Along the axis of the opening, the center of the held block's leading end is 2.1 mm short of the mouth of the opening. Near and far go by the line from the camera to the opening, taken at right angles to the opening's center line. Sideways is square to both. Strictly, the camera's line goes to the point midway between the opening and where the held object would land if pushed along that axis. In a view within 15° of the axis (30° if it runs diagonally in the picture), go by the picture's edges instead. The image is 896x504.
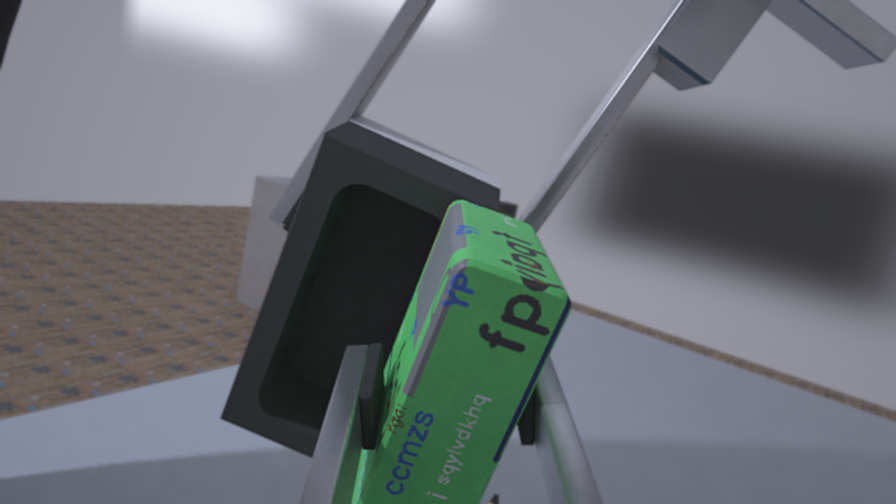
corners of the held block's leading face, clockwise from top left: (454, 200), (533, 229), (441, 439), (369, 417)
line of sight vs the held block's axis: 24.6°
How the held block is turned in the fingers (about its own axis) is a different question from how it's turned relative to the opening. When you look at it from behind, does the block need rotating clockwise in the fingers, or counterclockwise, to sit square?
counterclockwise
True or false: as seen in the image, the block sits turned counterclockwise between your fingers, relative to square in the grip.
False
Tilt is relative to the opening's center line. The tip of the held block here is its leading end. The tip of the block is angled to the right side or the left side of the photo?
It is angled to the left side.
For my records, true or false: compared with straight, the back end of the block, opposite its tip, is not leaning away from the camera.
True
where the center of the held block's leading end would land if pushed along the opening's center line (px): (448, 323)
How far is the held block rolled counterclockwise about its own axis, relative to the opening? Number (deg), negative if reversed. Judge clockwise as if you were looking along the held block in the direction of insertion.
+2.8
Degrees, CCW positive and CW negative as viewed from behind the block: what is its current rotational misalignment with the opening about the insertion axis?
2.8°
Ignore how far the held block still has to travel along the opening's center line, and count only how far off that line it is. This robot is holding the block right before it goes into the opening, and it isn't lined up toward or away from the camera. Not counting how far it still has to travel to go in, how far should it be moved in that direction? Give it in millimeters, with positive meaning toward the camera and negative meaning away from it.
-9 mm
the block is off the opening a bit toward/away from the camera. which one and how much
toward, 9 mm
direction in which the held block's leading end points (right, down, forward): [-0.01, -0.31, 0.95]
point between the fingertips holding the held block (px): (446, 365)
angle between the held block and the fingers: 0.0°
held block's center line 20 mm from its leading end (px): (449, 375)
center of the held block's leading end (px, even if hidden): (447, 327)
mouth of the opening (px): (347, 323)
